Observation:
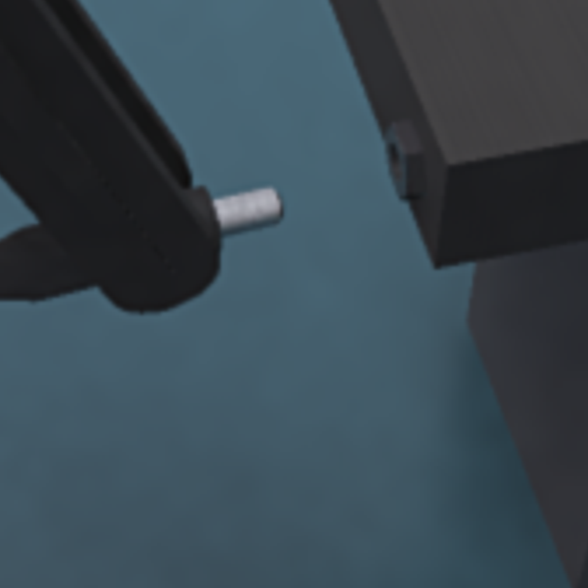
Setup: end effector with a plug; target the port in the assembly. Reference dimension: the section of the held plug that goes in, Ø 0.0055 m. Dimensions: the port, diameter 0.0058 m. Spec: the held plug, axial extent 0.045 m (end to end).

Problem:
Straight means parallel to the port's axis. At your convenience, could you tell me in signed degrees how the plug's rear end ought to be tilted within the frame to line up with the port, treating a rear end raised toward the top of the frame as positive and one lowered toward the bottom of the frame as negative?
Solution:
+3°
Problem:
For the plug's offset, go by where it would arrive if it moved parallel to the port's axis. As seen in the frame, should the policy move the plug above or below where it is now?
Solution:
Above
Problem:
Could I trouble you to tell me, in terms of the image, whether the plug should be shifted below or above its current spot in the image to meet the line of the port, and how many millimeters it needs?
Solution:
Above, 3 mm
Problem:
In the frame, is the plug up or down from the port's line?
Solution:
It's down from the line in the frame.
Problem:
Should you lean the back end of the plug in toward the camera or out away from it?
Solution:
away
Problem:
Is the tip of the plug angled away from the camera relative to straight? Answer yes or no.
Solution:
yes
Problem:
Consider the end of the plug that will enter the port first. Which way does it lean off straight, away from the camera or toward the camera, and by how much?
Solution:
Away from the camera, 7°
